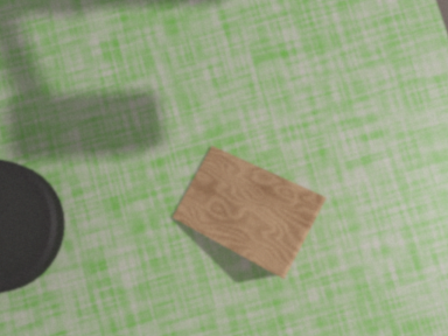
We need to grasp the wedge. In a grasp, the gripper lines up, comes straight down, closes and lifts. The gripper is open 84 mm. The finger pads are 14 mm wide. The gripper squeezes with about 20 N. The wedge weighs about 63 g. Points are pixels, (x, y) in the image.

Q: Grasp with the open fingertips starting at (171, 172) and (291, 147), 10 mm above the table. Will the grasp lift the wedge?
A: No
